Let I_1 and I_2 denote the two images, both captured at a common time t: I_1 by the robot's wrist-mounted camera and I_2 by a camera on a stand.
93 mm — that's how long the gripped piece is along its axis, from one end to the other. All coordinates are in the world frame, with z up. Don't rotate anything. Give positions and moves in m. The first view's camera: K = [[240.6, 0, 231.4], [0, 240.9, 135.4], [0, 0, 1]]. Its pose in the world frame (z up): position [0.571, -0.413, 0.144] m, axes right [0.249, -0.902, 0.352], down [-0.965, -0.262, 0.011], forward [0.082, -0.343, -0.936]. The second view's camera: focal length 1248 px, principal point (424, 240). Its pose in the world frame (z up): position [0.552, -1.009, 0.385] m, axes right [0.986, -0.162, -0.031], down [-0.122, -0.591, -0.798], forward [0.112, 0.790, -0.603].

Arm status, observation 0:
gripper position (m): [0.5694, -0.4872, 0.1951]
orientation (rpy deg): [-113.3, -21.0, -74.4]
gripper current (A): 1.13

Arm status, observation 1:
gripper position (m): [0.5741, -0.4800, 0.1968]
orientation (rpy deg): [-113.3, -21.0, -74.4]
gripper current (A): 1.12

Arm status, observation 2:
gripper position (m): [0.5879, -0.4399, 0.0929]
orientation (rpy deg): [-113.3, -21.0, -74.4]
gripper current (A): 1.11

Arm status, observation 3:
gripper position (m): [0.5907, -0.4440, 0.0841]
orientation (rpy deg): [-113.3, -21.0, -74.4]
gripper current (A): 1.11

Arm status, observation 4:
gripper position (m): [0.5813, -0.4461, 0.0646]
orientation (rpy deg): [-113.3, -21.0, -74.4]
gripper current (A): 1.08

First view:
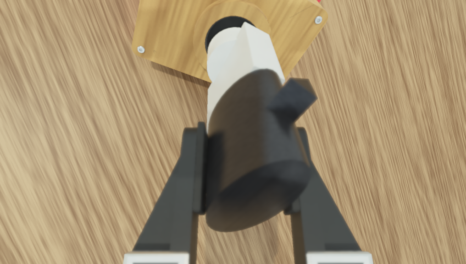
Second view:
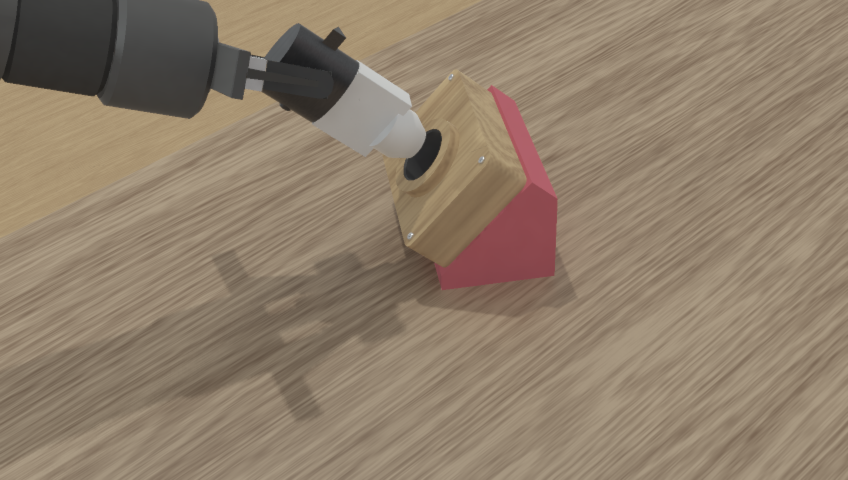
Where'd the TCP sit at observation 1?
[0.5741, -0.4800, 0.1968]
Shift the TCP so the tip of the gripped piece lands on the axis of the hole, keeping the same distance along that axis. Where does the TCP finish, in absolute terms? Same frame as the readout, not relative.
[0.5795, -0.4473, 0.0626]
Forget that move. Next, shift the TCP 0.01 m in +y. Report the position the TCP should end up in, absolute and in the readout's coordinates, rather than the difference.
[0.5813, -0.4361, 0.0646]
